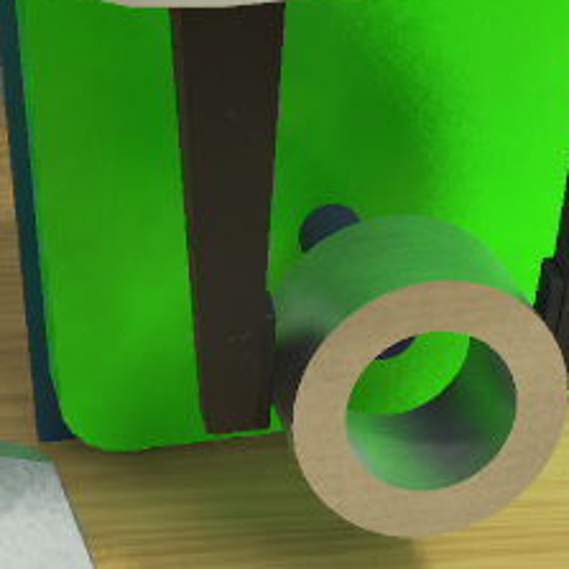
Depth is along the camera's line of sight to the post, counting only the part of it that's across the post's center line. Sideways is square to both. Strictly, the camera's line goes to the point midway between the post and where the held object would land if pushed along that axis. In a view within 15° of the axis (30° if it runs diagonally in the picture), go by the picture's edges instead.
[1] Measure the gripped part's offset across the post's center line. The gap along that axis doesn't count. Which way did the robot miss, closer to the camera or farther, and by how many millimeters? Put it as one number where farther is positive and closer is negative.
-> +0.8 mm

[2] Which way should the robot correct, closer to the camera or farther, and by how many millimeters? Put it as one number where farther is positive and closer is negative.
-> -0.8 mm

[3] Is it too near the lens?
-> No
